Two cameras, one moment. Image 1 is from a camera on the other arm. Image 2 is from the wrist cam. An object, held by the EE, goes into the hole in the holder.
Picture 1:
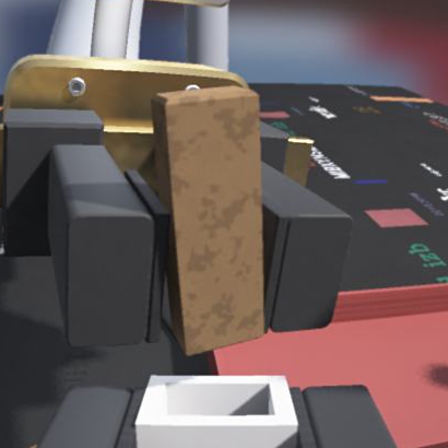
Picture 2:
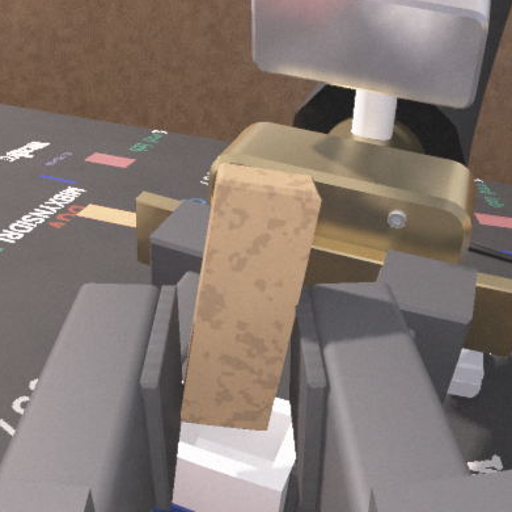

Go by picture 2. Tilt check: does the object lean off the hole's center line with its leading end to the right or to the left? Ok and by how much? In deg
7° left

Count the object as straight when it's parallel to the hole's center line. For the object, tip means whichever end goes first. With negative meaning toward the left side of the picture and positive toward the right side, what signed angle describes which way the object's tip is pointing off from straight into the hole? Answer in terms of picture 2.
-7°

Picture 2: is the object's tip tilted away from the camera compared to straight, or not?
no

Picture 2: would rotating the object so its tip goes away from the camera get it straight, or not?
yes

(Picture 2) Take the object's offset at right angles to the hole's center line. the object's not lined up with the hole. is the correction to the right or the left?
to the right

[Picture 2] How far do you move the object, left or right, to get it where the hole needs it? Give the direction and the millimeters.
2 mm right

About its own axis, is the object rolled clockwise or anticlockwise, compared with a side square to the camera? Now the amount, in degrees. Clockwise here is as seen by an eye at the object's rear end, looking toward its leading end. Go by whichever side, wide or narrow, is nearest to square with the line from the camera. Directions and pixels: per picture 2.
7° anticlockwise

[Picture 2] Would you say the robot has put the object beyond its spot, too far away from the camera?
No

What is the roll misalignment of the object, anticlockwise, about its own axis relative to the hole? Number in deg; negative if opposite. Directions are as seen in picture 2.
22
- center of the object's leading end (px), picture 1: (217, 337)
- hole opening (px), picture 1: (217, 398)
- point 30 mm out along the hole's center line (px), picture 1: (216, 232)
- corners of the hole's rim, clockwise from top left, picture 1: (165, 382), (269, 382), (275, 415), (157, 415)
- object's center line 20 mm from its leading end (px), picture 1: (211, 235)
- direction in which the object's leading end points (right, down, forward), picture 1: [0.04, 0.92, 0.40]
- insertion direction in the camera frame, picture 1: [0.00, 0.99, 0.17]
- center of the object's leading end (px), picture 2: (222, 413)
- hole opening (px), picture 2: (231, 427)
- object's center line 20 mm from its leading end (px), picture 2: (241, 317)
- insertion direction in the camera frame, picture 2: [-0.05, 0.90, 0.43]
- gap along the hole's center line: 10 mm
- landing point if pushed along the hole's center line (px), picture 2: (221, 446)
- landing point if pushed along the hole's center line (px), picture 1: (217, 387)
